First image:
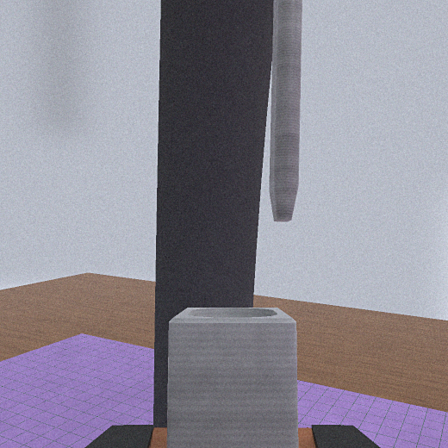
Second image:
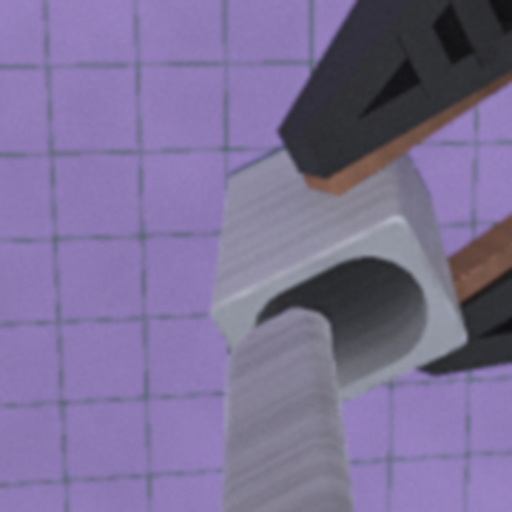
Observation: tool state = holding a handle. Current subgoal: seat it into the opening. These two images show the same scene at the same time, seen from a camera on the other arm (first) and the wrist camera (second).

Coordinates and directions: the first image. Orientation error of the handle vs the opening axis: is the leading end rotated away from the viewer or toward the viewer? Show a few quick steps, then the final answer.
If it were straight, the handle would be seen about 97° from end-on
It's seen about 94° from end-on
Its tail end leans 97 - 94 = 3° toward the viewer, so its leading end points away from the viewer
Answer: away

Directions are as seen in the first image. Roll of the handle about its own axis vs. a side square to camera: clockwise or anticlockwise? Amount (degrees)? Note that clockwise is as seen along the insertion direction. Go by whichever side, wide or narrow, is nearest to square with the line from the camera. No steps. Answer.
anticlockwise, 7 degrees

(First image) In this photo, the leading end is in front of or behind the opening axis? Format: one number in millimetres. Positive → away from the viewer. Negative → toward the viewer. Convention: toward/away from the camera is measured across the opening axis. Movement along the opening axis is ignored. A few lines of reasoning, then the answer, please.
The first image: leading end at (282, 220), opening at (232, 312)
The second image: leading end at (277, 329), opening at (339, 327)
Let g be the gap along the axis, d the offset away from the first image's camera, and s the offset to the right in the first image
s ≈ 6.1 mm
In the first image it looks 11.3 mm out along the axis: 1.0 g + 0.07 d = 11.3
In the second image it looks -4.6 mm across the axis (right is positive): -0.94 d - 0.35 s = -4.6
Solving: g = 11.1 mm, d = 2.6 mm
Answer: 2.6

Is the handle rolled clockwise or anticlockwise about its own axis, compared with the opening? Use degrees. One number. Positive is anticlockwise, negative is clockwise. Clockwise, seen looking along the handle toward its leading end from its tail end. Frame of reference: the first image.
1

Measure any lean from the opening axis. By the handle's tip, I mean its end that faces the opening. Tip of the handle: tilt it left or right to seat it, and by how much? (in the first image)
Right by 2°

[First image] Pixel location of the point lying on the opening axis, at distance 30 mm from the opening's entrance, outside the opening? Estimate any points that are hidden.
(232, 69)

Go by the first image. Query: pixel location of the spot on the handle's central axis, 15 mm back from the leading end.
(285, 103)

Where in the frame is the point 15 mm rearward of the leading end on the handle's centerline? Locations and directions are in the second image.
(281, 406)

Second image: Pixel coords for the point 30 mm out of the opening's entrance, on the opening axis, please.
(351, 504)

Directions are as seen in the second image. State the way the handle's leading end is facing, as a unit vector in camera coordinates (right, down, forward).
[-0.07, -0.31, 0.95]

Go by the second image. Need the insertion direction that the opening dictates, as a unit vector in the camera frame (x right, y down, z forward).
[-0.04, -0.36, 0.93]

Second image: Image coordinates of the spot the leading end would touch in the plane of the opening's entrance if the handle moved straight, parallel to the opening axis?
(279, 276)

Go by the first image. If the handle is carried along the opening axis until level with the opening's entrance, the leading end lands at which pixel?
(283, 310)
